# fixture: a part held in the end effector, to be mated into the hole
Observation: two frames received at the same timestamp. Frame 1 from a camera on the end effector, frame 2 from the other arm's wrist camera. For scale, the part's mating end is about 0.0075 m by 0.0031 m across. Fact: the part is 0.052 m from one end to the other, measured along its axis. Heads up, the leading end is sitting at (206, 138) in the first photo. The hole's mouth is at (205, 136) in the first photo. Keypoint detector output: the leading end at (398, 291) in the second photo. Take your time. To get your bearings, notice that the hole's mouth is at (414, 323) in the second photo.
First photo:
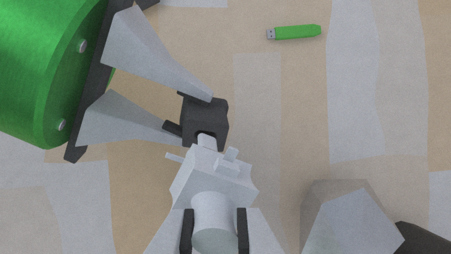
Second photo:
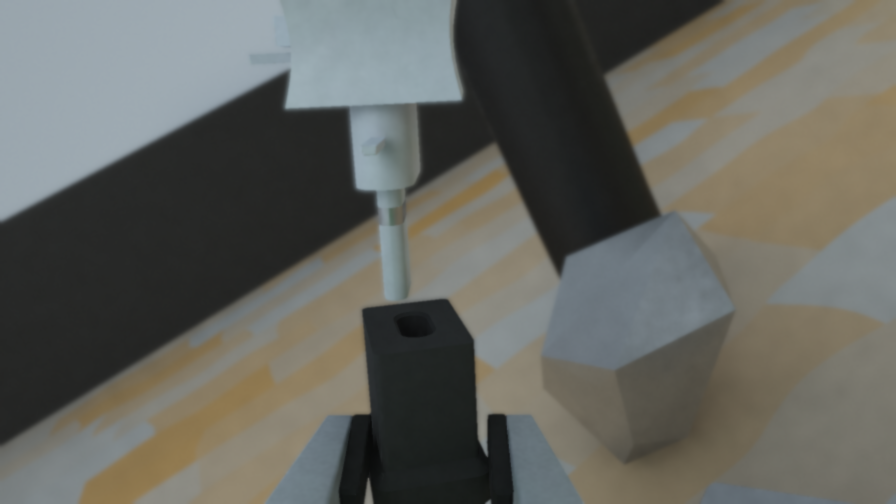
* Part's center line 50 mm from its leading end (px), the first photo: (215, 237)
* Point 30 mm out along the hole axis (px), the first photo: (209, 183)
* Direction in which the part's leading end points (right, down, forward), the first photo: [-0.09, -0.48, 0.87]
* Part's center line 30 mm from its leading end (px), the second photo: (381, 52)
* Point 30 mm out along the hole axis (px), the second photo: (398, 92)
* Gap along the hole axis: 4.8 mm
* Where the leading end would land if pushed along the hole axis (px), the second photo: (400, 325)
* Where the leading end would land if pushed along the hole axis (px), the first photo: (206, 132)

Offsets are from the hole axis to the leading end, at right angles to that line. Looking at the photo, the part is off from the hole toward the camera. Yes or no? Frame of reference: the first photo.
Yes

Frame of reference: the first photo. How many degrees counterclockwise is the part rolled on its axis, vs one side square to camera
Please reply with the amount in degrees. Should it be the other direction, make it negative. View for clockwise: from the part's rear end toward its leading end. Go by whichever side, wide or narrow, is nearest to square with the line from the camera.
-29.1

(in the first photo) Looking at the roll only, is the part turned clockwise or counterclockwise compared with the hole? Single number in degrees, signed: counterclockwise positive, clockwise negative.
-13.8

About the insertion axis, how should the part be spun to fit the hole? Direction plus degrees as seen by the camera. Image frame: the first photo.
CCW 13.8°

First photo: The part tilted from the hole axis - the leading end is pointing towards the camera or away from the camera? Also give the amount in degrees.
0.0 deg

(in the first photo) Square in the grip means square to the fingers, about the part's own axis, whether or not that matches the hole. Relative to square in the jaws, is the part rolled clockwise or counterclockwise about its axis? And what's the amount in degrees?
Clockwise, 27.3 deg

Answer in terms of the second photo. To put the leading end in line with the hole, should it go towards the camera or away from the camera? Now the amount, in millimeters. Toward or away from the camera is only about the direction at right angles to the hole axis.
Away, 0.2 mm

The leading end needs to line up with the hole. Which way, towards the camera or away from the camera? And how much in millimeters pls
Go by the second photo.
Away, 0.2 mm
